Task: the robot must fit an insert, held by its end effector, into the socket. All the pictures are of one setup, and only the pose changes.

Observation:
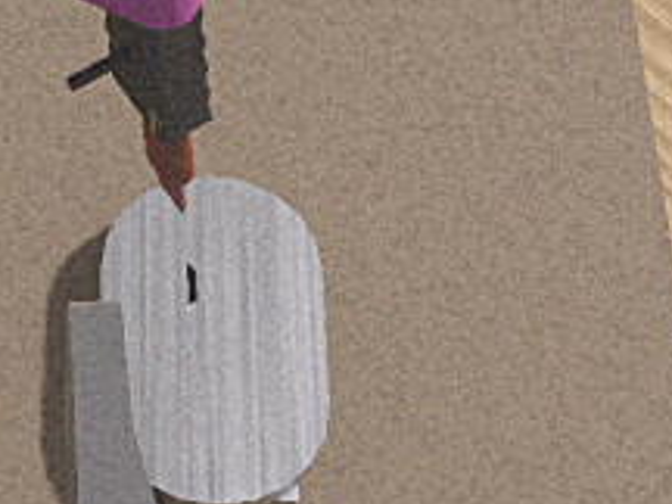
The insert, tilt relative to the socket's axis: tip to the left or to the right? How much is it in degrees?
7° right
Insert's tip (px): (174, 198)
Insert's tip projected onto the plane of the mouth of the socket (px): (163, 306)
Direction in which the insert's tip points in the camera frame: [0.15, 0.48, 0.87]

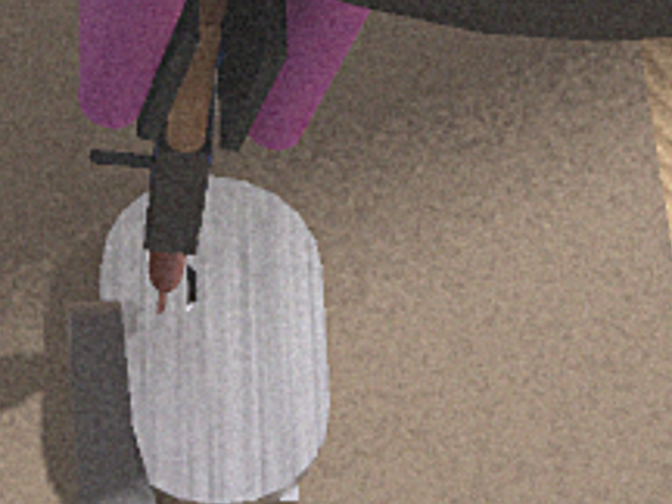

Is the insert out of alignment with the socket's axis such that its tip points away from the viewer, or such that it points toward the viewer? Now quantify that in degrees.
0°

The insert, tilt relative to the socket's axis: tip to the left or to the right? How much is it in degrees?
1° left
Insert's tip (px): (161, 298)
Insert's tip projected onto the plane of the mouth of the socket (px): (160, 312)
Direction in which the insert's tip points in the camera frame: [0.01, 0.48, 0.88]
